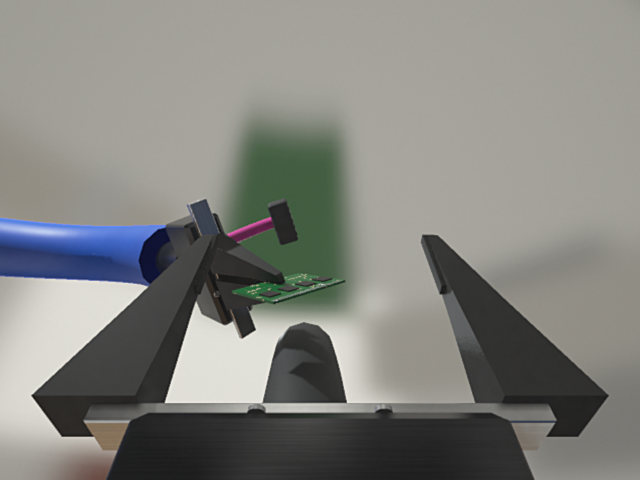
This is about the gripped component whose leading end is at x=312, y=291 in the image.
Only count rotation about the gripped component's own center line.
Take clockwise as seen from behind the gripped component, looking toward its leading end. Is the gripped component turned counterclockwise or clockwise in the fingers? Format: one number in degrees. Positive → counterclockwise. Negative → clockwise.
14.0

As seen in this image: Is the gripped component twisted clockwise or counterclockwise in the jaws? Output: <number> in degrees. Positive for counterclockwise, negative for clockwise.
-14.0
